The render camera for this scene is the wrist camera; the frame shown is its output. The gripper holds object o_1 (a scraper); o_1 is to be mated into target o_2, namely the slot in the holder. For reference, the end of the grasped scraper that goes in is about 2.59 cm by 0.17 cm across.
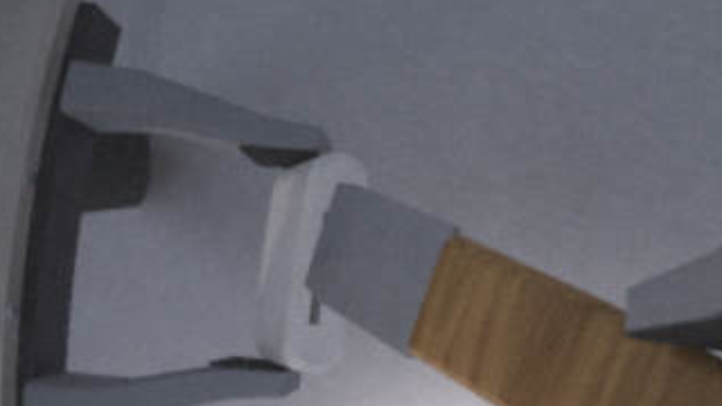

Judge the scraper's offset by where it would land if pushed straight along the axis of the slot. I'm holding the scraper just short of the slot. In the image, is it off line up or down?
up
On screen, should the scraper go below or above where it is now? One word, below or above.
below
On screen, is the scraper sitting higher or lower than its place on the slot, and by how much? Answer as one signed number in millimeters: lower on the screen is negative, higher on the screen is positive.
+7.6 mm
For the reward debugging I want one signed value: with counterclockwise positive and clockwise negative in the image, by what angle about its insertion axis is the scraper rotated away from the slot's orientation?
-3°
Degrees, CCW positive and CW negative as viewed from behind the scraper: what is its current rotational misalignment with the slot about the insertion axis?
-3°
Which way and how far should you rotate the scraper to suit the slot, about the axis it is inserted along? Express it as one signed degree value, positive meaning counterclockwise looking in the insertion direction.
+3°
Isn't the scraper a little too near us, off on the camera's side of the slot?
Yes
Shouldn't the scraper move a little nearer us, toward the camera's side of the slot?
No
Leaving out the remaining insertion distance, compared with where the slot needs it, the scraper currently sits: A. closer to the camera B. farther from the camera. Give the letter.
A
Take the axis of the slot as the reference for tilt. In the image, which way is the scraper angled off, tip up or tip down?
Tip up
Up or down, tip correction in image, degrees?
Down 18°
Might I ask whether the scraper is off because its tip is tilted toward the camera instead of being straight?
Yes
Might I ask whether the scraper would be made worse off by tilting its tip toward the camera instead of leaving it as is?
Yes
